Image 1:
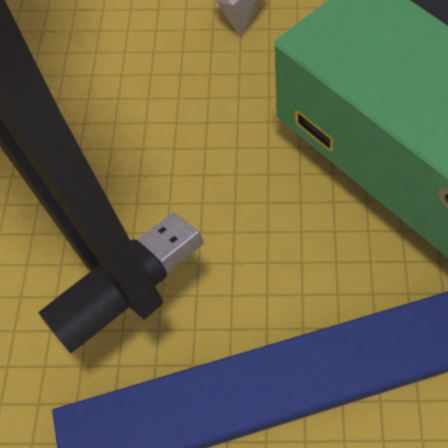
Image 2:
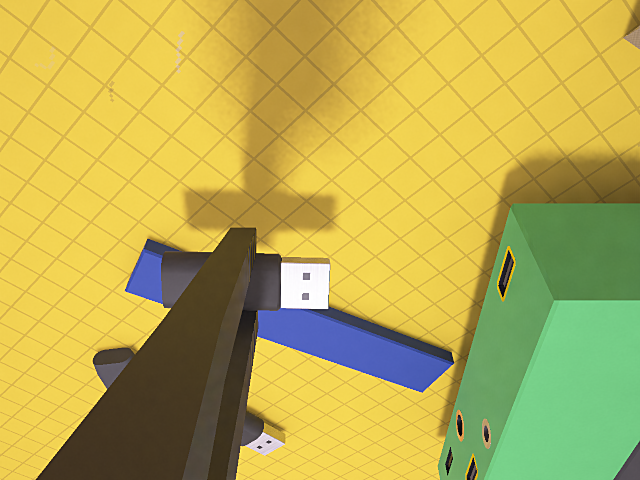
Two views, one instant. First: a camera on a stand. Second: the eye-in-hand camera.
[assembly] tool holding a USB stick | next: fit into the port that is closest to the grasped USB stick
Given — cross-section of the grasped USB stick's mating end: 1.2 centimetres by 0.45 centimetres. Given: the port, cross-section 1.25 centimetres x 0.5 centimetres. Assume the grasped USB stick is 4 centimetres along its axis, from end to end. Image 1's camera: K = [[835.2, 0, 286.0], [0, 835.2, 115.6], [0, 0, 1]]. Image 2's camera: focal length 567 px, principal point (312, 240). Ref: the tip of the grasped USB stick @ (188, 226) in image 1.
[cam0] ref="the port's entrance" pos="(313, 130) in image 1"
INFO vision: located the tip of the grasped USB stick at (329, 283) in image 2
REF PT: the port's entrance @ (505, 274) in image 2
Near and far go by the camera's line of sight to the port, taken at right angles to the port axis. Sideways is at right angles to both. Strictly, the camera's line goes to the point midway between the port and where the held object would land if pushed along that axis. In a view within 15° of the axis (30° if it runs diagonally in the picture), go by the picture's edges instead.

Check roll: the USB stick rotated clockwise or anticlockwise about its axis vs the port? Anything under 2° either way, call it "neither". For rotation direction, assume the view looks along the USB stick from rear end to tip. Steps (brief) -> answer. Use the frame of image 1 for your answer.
Across its tip, its midline runs from (185, 220) to (191, 233)
Matched to the port, that would run from (187, 222) to (189, 231)
So it's rolled about 22° anticlockwise
=> Anticlockwise
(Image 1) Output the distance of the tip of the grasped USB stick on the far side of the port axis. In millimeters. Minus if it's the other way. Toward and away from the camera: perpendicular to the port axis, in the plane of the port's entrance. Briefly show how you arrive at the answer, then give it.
Image 1: tip at (188, 226), port at (313, 130)
Image 2: tip at (329, 283), port at (505, 274)
Let g be the gap along the axis, d the offset away from image 1's camera, and s the offset downward in image 1
s ≈ -1.7 mm
In image 1 it looks 39.4 mm out along the axis: 0.91 g + 0.42 d = 39.4
In image 2 it looks 2.3 mm across the axis (down is positive): -0.93 d + 0.38 s = 2.3
Solving: g = 44.8 mm, d = -3.2 mm
=> -3.2
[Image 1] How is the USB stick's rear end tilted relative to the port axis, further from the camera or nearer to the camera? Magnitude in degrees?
Further, 1°
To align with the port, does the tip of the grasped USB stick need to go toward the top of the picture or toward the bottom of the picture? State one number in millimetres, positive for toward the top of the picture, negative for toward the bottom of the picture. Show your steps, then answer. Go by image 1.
Tip at (188, 226), port at (313, 130)
Gap along the axis ≈ 44.9 mm
Pushed straight in, it lands at (313, 122)
Its miss has a component of 6.4 px toward the top of the picture
Scale that way ≈ 3.65 px/mm
Offset = 6.4 / 3.65 = 1.8 mm
=> -1.8
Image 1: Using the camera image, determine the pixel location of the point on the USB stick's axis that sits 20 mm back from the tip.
(124, 277)
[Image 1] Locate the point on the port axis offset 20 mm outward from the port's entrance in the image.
(261, 174)
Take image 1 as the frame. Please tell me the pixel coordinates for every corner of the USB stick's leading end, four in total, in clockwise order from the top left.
(172, 210), (199, 230), (205, 243), (179, 223)
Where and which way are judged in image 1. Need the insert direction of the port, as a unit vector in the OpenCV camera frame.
[0.71, -0.58, 0.40]
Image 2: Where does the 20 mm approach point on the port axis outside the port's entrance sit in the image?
(426, 274)
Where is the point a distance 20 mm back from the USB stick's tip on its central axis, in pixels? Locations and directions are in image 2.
(247, 281)
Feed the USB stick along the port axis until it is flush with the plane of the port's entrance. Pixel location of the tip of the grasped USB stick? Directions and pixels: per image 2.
(510, 283)
